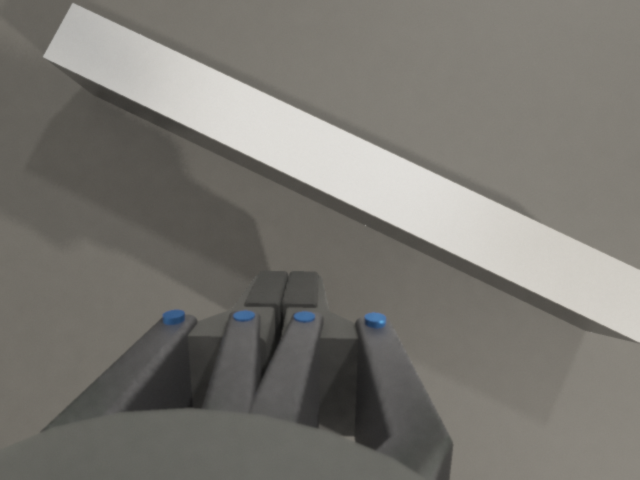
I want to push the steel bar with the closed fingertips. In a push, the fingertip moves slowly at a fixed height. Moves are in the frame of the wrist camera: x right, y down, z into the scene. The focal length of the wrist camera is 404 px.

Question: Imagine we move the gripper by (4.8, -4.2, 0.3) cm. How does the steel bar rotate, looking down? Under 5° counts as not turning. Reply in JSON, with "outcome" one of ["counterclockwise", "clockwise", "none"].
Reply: {"outcome": "counterclockwise"}
